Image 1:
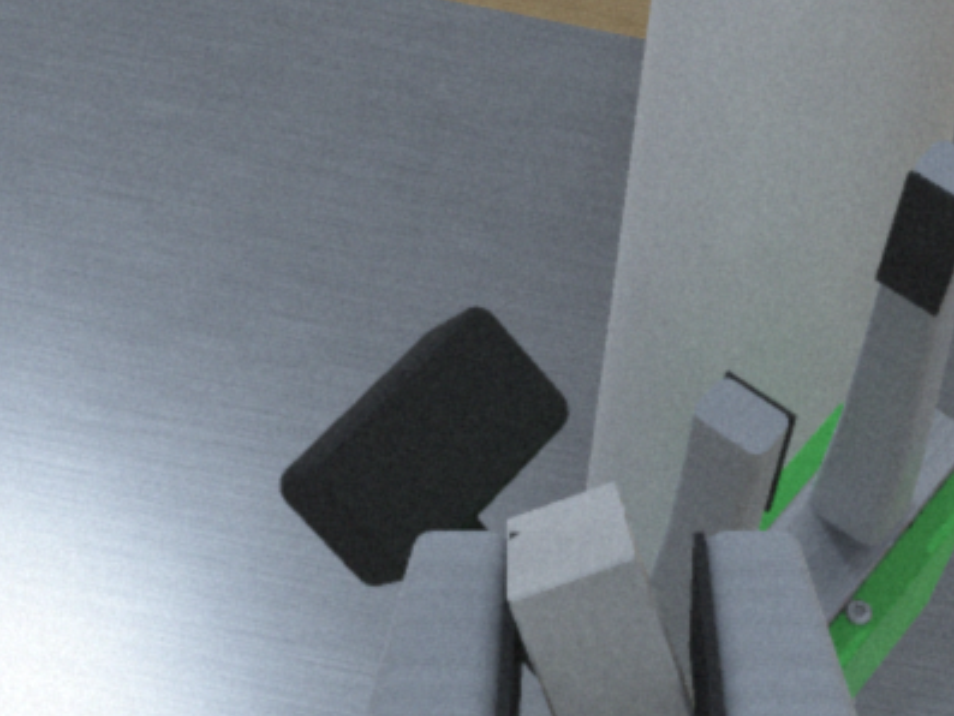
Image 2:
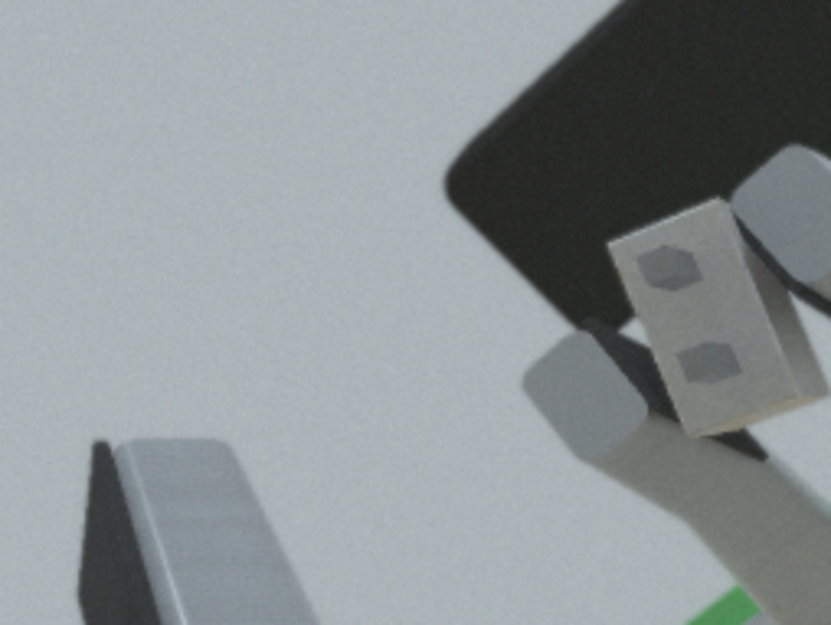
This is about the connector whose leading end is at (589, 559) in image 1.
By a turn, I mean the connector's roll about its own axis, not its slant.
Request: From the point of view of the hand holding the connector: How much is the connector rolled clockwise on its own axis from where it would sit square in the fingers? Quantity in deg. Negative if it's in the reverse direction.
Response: -20
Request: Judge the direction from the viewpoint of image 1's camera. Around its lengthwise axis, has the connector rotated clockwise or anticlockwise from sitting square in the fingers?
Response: Anticlockwise
